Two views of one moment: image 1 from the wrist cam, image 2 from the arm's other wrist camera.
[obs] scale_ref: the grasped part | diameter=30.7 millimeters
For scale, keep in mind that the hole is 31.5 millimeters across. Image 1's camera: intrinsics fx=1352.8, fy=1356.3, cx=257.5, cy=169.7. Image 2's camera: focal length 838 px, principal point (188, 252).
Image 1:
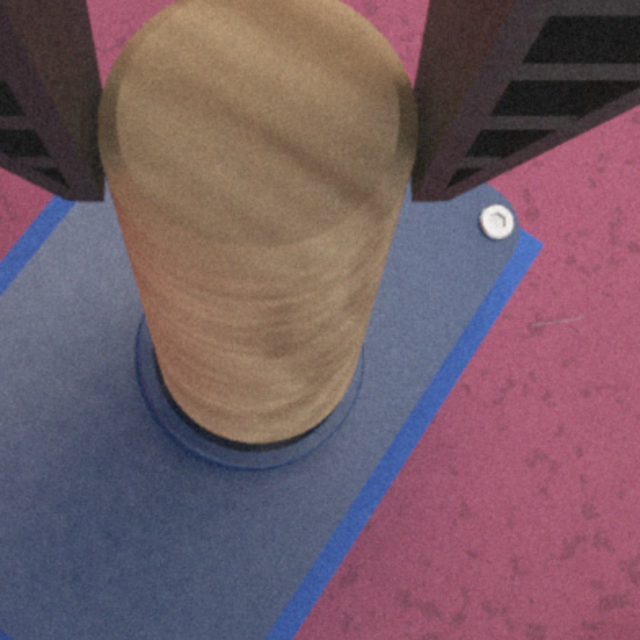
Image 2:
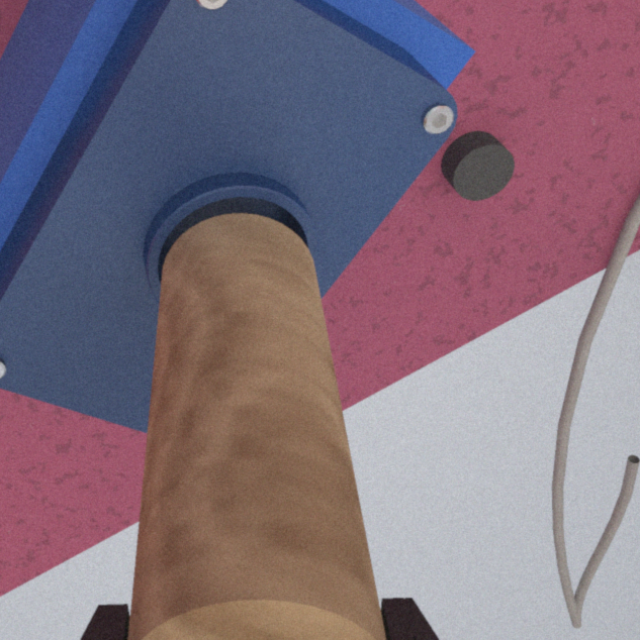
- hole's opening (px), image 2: (233, 263)
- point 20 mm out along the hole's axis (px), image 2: (254, 324)
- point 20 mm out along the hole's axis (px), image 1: (276, 323)
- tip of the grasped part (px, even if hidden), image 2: (238, 274)
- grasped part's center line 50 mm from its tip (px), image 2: (246, 456)
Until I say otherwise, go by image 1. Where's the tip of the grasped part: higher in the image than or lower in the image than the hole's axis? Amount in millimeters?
0.0 mm
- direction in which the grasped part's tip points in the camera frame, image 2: [0.03, -0.53, 0.85]
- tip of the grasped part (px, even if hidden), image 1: (257, 345)
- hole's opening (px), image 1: (252, 350)
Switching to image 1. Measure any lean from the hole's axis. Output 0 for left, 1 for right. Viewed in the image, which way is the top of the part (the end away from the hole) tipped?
0
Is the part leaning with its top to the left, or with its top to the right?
Top to the left
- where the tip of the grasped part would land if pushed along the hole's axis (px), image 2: (234, 263)
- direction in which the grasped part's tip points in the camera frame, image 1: [0.00, 0.37, 0.93]
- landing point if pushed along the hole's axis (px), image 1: (253, 350)
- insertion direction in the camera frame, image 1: [-0.17, 0.31, 0.93]
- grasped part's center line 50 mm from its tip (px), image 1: (257, 241)
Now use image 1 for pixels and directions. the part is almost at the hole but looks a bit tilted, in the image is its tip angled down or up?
its tip is angled down.
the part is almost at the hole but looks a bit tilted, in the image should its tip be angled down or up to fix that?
its tip should be angled up.
